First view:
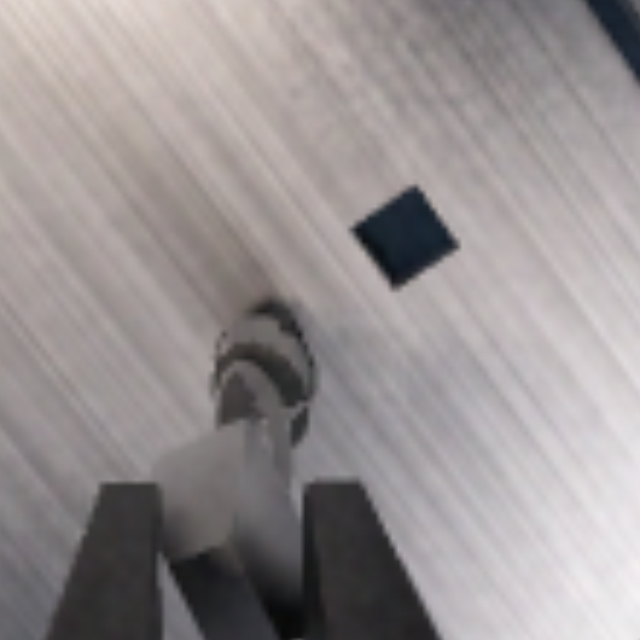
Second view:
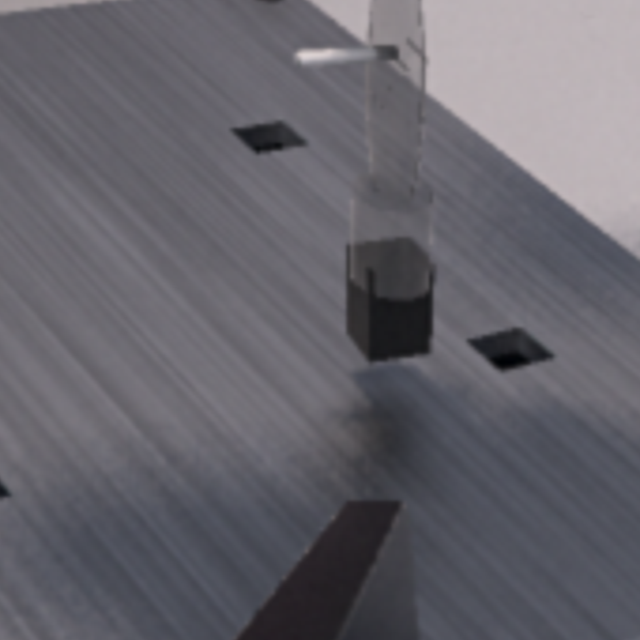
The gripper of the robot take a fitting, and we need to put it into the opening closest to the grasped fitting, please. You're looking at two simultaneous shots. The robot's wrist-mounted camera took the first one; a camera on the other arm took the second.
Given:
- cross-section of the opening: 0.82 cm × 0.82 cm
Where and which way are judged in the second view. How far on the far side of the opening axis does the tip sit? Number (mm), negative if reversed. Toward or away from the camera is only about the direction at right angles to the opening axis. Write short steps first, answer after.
The second view: tip at (388, 345), opening at (510, 347)
The first view: tip at (269, 349), opening at (405, 237)
Let g be the gap along the axis, d the offset away from the second view's camera, and s the offset to the right in the second view
s ≈ -14.5 mm
In the second view it looks -1.3 mm out along the axis: 0.86 g + 0.51 d + 0.02 s = -1.3
In the first view it looks 7.6 mm out along the axis: 0.27 g - 0.93 d + 0.24 s = 7.6
Solving: g = 5.0 mm, d = -10.5 mm
=> -10.5
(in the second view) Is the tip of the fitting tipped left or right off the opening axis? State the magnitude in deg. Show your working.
Tip at (388, 345)
30 mm back along its center line: (394, 104)
If it were straight, that would be at (407, 112)
The difference has a component of 14.2 px left
At about 9.21 px/mm, that's 14.2 / 9.21 = 1.5 mm
Its tail end leans asin(1.5 / 30) = 3° that way, so its tip points right
=> right, 3°
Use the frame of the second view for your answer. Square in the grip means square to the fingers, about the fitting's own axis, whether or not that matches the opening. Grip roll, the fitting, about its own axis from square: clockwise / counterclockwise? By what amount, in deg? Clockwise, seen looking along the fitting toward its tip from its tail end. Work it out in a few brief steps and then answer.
Across its tip, its midline runs from (356, 349) to (419, 340)
Square in the fingers, that would run from (355, 342) to (421, 347)
So it's rolled about 25° counterclockwise
=> counterclockwise, 25°
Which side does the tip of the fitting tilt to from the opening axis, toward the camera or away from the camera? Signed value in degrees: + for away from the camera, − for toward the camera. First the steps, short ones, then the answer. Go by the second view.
If it were straight, the fitting would be seen about 59° from end-on
It's seen about 63° from end-on
Its tail end leans 63 - 59 = 4° away from the camera, so its tip points toward the camera
=> -4
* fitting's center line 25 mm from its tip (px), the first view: (258, 414)
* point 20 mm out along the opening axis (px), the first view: (419, 291)
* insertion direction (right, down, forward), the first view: [0.03, -0.33, 0.94]
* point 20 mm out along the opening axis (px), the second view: (527, 203)
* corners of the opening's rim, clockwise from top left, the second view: (464, 338), (520, 325), (556, 356), (500, 371)
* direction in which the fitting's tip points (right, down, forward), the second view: [-0.11, 0.87, 0.47]
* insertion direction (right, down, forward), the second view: [-0.16, 0.84, 0.52]
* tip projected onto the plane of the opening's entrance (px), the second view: (385, 380)
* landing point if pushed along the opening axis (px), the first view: (269, 334)
